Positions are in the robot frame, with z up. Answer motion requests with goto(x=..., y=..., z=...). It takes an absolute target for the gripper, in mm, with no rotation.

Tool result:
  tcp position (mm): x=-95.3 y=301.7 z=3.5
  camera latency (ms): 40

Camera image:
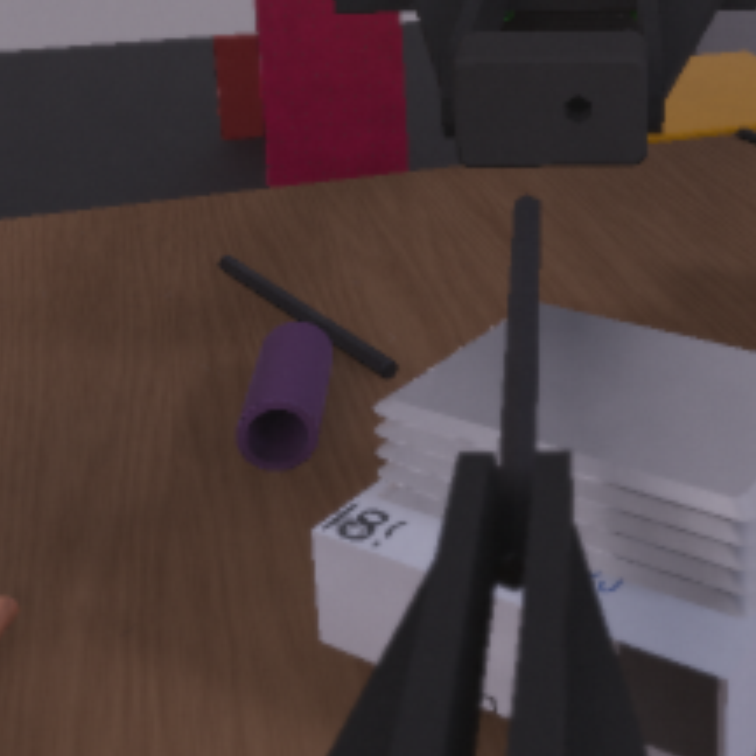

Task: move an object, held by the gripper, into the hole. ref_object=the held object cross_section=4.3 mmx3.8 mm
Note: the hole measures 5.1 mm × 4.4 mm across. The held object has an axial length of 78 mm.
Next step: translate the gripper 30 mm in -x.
goto(x=-125.3, y=301.7, z=3.5)
